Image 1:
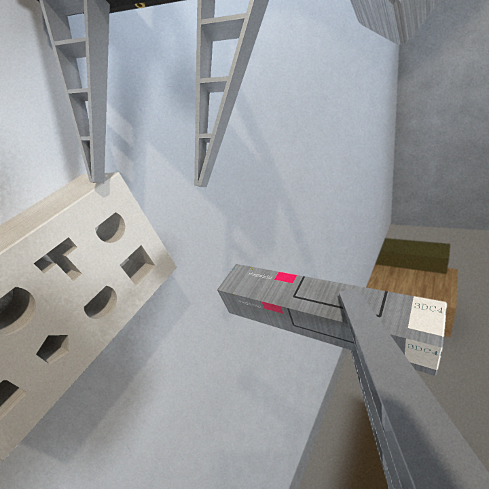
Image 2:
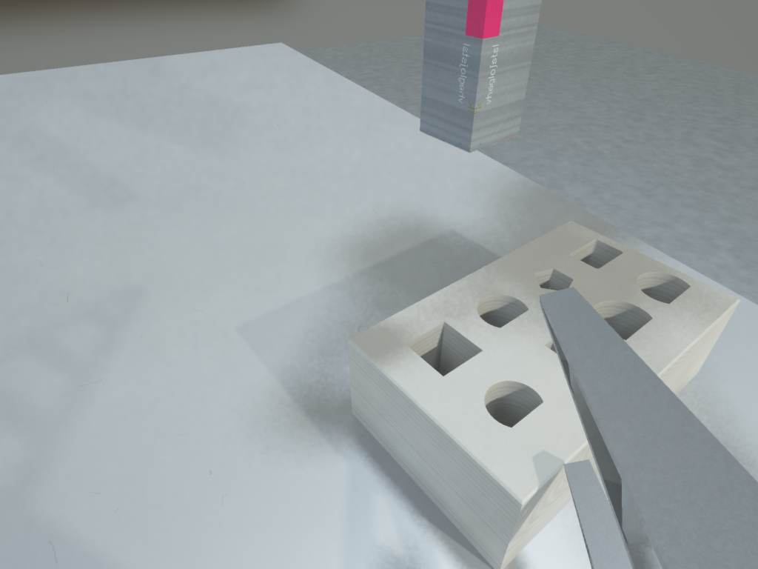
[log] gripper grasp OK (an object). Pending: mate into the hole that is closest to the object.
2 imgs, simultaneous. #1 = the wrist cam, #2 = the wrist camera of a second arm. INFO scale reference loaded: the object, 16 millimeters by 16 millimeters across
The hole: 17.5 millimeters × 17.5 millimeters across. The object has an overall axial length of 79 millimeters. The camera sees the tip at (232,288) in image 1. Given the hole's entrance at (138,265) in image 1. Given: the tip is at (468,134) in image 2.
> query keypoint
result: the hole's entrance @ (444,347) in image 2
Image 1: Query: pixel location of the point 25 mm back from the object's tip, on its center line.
(281,300)
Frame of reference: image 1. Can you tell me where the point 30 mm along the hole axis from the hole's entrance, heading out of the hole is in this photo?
(173,273)
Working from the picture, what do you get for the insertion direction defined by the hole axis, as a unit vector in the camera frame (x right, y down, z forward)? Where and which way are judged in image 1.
[-0.82, -0.12, 0.56]
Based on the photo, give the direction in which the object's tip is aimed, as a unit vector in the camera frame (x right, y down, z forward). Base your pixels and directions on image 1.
[-0.82, -0.12, 0.56]
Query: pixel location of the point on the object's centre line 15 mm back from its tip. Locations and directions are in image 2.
(476,65)
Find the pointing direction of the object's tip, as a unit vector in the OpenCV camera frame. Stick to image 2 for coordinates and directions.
[0.00, 0.78, 0.62]
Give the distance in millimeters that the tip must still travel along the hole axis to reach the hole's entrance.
69.5 mm
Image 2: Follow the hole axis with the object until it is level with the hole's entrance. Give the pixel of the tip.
(444,347)
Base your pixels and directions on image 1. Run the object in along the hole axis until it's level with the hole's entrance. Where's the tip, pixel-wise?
(138,265)
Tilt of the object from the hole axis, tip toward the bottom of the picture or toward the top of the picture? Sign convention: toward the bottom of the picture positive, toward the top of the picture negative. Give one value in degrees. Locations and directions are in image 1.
0
